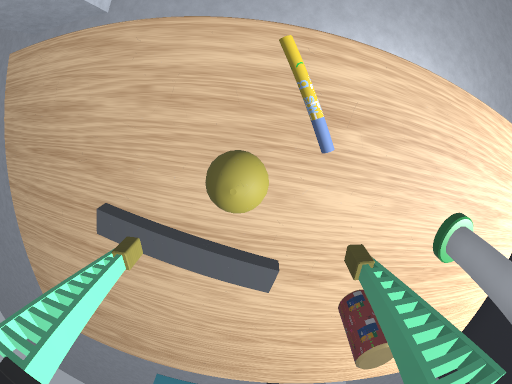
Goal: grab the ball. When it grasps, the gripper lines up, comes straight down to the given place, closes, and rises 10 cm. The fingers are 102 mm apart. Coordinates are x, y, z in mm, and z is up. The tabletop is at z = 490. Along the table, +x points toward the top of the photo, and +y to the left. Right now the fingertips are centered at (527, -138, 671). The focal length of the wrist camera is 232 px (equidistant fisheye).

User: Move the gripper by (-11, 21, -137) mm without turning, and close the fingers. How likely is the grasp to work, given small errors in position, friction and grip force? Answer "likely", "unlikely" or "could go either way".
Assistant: could go either way
